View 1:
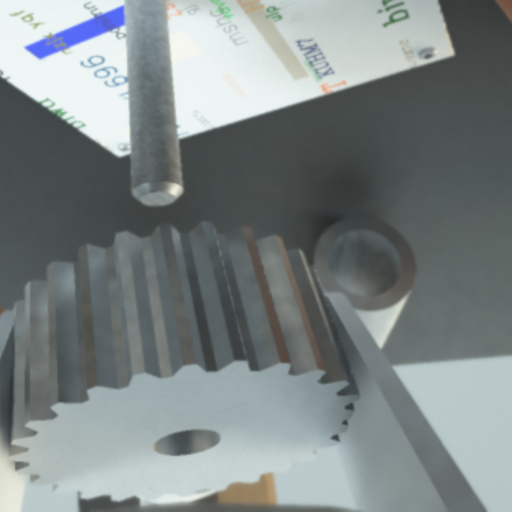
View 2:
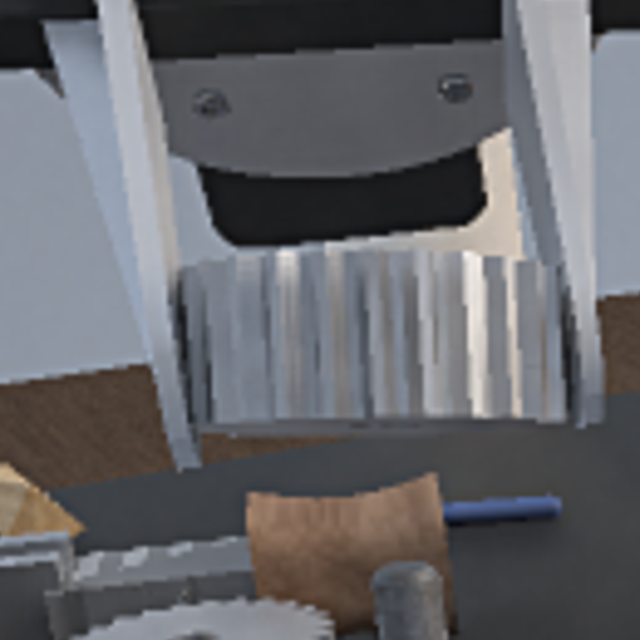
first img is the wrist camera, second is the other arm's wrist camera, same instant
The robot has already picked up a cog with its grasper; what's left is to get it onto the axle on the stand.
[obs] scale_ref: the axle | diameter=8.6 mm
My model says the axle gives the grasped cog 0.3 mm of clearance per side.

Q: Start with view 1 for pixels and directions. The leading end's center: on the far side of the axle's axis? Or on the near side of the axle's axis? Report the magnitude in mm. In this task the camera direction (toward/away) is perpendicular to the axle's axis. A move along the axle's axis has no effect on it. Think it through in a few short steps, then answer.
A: View 1: leading end at [166, 314], axle at [157, 199]
View 2: leading end at [384, 427], axle at [403, 567]
Let g be the gap along the axis, d the offset away from view 1's camera, and s the offset to the right in view 1
s ≈ 0.1 mm
In view 1 it looks 17.6 mm out along the axis: 0.93 g + 0.38 d = 17.6
In view 2 it looks 17.6 mm out along the axis: 0.96 g - 0.28 d = 17.6
Solving: g = 18.6 mm, d = 0.8 mm
Answer: Far side, 0.8 mm
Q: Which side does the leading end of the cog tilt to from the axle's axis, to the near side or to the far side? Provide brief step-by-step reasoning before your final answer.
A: If it were straight, the cog would be seen about 77° from end-on
It's seen about 62° from end-on
Its tail end leans 77 - 62 = 15° to the near side, so its leading end points to the far side
Answer: Far side
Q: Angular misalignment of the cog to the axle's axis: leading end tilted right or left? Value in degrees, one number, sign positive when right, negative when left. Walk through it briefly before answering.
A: Leading end at [166, 314]
10 mm back along its center line: [176, 378]
If it were straight, that would be at [170, 384]
The difference has a component of 6.2 px right
At about 6.9 px/mm, that's 6.2 / 6.9 = 0.9 mm
Its tail end leans asin(0.9 / 10) = 5° that way, so its leading end points left
Answer: -5
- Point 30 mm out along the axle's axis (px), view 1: [170, 393]
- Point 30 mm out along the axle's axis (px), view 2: [369, 335]
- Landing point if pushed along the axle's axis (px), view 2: [405, 569]
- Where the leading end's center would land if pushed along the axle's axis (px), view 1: [158, 201]
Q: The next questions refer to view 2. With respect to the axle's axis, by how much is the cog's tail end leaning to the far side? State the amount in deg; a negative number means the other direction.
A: +15
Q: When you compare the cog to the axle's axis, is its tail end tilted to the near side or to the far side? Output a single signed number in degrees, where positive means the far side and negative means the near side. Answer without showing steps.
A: +15
